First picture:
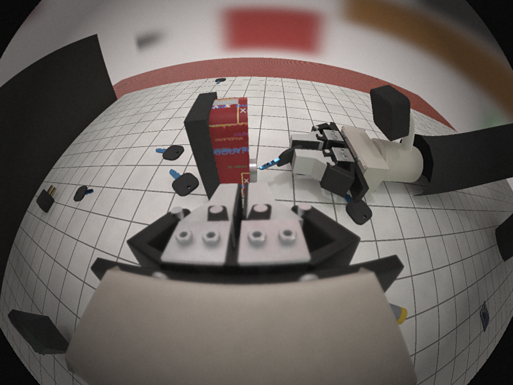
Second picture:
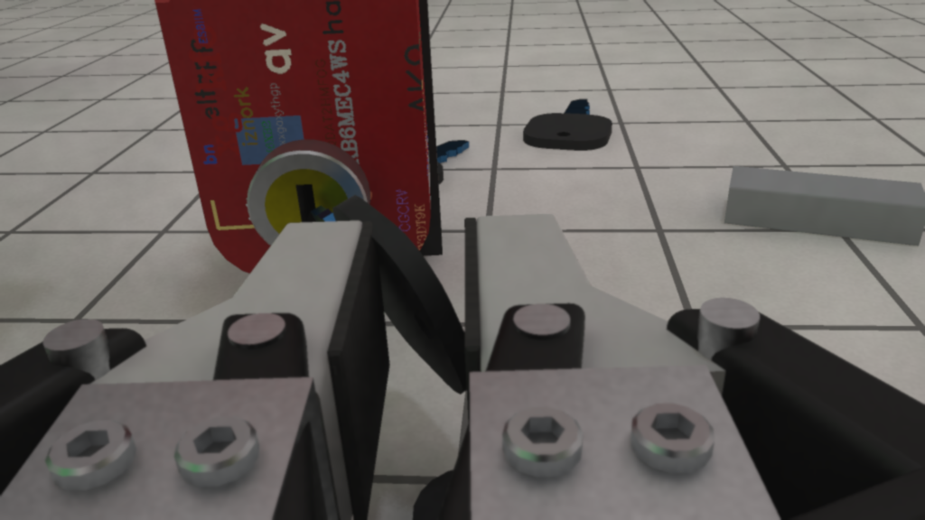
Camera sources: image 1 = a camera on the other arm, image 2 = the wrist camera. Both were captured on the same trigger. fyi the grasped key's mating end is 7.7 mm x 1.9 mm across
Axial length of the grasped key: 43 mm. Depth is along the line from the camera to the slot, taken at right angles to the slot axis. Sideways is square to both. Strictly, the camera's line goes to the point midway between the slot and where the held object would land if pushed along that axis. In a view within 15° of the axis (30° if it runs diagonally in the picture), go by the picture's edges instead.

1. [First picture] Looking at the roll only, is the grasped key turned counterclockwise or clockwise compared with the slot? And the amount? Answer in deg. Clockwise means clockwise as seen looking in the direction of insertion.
counterclockwise, 19°
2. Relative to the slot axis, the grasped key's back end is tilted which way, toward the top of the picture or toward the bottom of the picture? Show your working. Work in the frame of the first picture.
Leading end at [259, 168]
30 mm back along its center line: [288, 156]
If it were straight, that would be at [295, 167]
The difference has a component of 11.8 px toward the top of the picture
At about 1.15 px/mm, that's 11.8 / 1.15 = 10.3 mm
Its back end leans asin(10.3 / 30) = 20° that way, so its leading end points toward the bottom of the picture
=> up
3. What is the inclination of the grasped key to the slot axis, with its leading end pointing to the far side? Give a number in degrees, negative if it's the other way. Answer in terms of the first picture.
-20
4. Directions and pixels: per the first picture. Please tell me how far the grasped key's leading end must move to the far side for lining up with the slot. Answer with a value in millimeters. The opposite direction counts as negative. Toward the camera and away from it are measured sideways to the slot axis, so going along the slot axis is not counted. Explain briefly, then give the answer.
The first picture: leading end at [259, 168], slot at [256, 170]
The second picture: leading end at [318, 214], slot at [307, 208]
Let g be the gap along the axis, d the offset away from the first picture's camera, and s the offset downward in the first picture
s ≈ -1.7 mm
In the first picture it looks 2.8 mm out along the axis: 1.0 g - 0.03 d = 2.8
In the second picture it looks 1.9 mm across the axis (right is positive): 0.94 d - 0.35 s = 1.9
Solving: g = 2.8 mm, d = 1.4 mm
=> -1.4
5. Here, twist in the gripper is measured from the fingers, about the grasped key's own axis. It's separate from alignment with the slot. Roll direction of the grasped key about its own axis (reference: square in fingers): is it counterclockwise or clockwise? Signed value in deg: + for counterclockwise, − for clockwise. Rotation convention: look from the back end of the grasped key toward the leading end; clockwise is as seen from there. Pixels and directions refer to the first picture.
19
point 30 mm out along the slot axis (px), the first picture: [292, 169]
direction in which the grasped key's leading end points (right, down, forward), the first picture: [-0.87, 0.41, -0.28]
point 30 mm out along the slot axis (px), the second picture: [274, 305]
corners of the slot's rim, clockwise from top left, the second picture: [295, 184], [312, 183], [319, 231], [303, 231]
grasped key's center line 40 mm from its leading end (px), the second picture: [441, 327]
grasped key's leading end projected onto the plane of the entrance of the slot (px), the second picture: [321, 206]
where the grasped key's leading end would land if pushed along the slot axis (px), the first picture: [256, 168]
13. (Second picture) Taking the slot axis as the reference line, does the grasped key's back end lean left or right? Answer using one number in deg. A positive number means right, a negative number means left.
25
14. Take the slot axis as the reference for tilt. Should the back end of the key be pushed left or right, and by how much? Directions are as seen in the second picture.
Left, 25°
